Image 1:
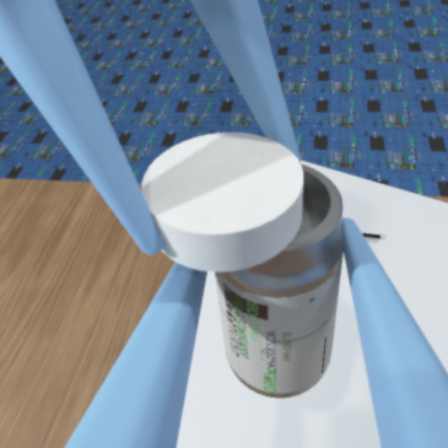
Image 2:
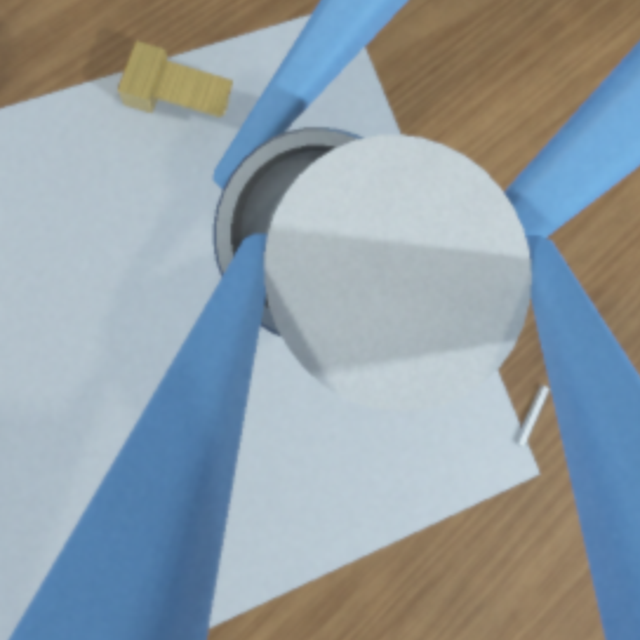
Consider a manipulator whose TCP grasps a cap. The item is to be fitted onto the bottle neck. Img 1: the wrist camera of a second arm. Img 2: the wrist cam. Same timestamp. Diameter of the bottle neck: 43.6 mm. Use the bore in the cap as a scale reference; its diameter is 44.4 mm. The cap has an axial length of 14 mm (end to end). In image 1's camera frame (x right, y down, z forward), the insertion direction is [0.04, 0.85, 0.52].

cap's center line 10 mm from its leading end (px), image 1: (224, 186)
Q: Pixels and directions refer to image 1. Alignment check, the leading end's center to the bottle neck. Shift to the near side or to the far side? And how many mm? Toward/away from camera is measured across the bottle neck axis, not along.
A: 5.0 mm to the far side
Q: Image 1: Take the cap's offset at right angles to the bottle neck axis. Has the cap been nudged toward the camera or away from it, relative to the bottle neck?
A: Toward it
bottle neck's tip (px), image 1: (276, 197)
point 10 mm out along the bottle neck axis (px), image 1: (275, 173)
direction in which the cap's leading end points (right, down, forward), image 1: [0.04, 0.86, 0.52]
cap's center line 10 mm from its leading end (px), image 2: (394, 266)
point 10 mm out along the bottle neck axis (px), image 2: (310, 231)
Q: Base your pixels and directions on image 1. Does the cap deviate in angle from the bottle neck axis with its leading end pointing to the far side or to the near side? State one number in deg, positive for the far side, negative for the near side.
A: 0
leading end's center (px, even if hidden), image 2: (395, 264)
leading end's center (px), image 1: (226, 210)
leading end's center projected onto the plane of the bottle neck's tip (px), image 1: (226, 211)
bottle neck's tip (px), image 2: (315, 231)
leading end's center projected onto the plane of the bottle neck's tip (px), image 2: (395, 264)
